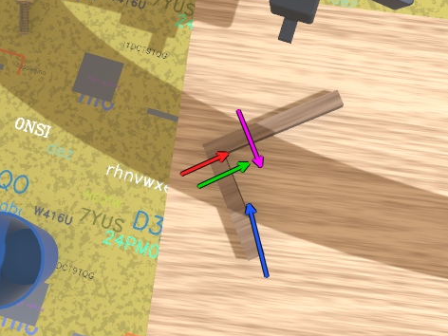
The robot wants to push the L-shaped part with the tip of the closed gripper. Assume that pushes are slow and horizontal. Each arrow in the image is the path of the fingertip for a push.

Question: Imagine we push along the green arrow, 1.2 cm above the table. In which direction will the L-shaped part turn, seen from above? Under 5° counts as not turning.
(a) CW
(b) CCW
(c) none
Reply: c

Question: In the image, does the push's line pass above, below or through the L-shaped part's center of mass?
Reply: Through it

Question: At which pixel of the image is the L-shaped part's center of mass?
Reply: (258, 159)

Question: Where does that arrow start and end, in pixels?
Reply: From (199, 186) to (247, 164)
